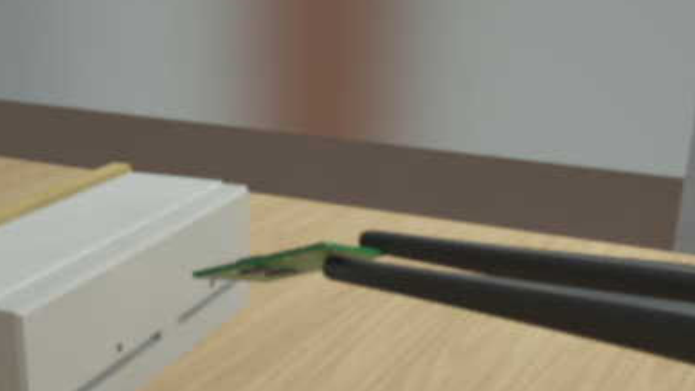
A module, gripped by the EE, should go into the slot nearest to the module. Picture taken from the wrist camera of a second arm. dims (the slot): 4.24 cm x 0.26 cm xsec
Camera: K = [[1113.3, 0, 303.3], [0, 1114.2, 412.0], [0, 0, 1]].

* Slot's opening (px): [211, 297]
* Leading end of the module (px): [231, 277]
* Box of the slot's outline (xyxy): [177, 271, 241, 327]
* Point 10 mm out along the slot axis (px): [246, 302]
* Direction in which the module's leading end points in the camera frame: [-0.91, 0.15, 0.39]
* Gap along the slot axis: 11 mm
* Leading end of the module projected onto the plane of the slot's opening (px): [190, 272]
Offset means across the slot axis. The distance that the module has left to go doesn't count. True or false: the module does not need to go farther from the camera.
False
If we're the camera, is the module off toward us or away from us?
toward us
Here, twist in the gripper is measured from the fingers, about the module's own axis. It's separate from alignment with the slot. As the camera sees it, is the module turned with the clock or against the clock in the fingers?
with
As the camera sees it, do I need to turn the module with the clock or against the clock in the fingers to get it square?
against
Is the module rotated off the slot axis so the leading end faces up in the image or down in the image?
Down
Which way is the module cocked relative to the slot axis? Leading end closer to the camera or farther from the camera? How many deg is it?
6° farther
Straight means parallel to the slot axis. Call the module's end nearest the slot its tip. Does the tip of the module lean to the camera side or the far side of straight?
It leans to the far side, by 6°.
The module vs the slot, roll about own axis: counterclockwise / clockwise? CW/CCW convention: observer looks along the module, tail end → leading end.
Clockwise
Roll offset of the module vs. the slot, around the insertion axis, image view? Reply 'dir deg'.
cw 18
